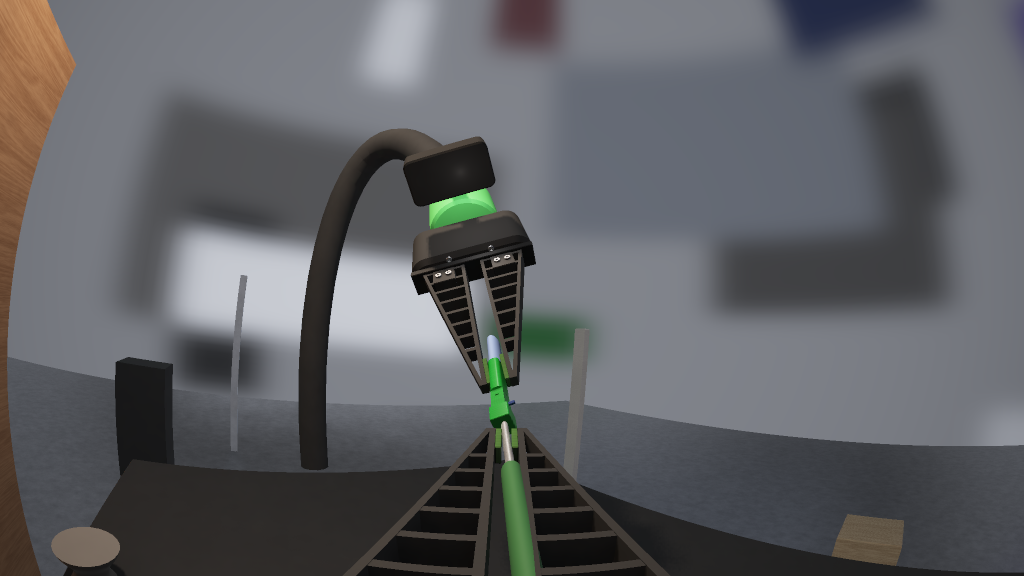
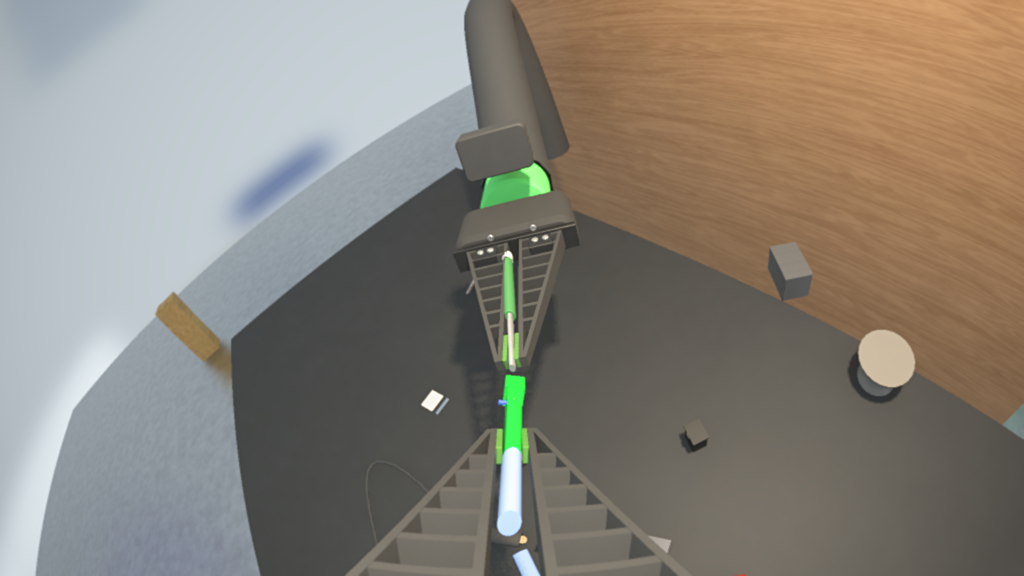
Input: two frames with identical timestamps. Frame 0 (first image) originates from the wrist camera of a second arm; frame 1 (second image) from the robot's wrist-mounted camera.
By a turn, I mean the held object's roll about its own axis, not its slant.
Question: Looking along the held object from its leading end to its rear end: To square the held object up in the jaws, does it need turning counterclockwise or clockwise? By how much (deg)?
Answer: clockwise, 8°
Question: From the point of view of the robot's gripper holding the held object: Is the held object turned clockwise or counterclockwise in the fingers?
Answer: clockwise
